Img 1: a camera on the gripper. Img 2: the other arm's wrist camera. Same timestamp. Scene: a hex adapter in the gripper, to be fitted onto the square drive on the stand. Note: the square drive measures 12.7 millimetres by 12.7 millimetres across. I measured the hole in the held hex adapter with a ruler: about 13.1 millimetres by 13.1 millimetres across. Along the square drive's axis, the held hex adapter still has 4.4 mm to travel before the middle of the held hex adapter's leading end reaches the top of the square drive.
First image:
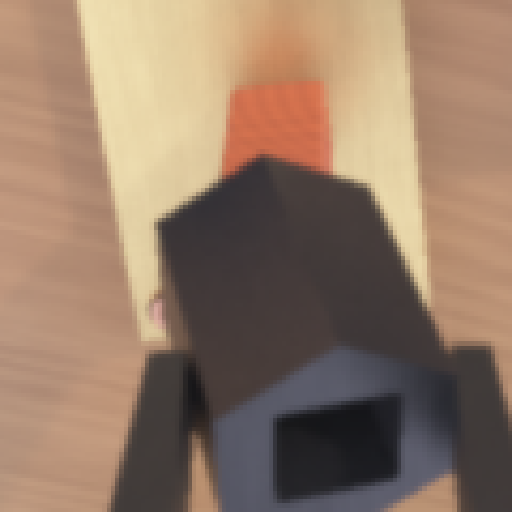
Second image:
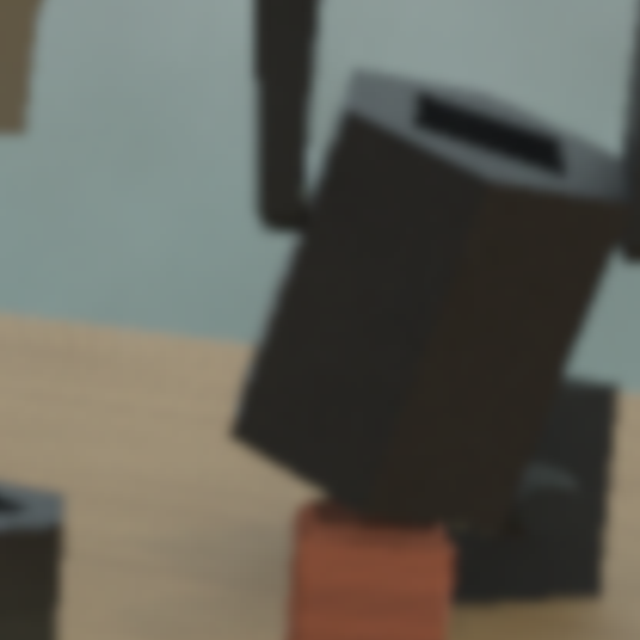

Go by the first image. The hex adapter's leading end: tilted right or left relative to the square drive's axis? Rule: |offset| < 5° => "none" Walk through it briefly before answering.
Leading end at (264, 250)
30 mm back along its center line: (335, 441)
If it were straight, that would be at (254, 406)
The difference has a component of 84.0 px right
At about 10.3 px/mm, that's 84.0 / 10.3 = 8.2 mm
Its back end leans asin(8.2 / 30) = 16° that way, so its leading end points left
Answer: Left

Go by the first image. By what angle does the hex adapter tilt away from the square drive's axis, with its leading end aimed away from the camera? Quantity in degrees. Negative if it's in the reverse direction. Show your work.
Leading end at (264, 250)
30 mm back along its center line: (335, 441)
If it were straight, that would be at (254, 406)
The difference has a component of 39.8 px away from the camera
At about 8.3 px/mm, that's 39.8 / 8.3 = 4.8 mm
Its back end leans asin(4.8 / 30) = 9° that way, so its leading end points toward the camera
Answer: -9

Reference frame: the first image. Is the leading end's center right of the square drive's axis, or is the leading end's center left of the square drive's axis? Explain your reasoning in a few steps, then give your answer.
Leading end at (264, 250), square drive at (275, 259)
Gap along the axis ≈ 4.4 mm
Pushed straight on, it lands at (265, 231)
Its miss has a component of 11.2 px left
Scale that way ≈ 8.73 px/mm
Offset = 11.2 / 8.73 = 1.3 mm
Answer: Left

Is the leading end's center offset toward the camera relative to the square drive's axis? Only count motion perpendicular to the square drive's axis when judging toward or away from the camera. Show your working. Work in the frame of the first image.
The first image: leading end at (264, 250), square drive at (275, 259)
The second image: leading end at (365, 455), square drive at (373, 515)
Let g be the gap along the axis, d the offset away from the first image's camera, and s the offset to the right in the first image
s ≈ -1.3 mm
In the first image it looks -0.9 mm out along the axis: 0.5 g + 0.86 d + 0.01 s = -0.9
In the second image it looks 5.1 mm out along the axis: 0.98 g - 0.22 d - 0.01 s = 5.1
Solving: g = 4.4 mm, d = -3.6 mm
Answer: Yes

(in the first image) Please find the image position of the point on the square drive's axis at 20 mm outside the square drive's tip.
(270, 355)

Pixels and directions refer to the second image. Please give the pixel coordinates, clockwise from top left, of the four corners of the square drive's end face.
(307, 497), (427, 506), (442, 534), (315, 525)

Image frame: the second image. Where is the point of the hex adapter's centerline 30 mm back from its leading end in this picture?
(485, 144)

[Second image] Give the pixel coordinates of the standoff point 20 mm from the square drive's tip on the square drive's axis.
(391, 286)

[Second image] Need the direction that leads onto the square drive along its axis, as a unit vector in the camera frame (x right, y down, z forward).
[-0.06, 0.99, 0.11]

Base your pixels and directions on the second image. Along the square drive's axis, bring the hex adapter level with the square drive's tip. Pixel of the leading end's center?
(361, 505)
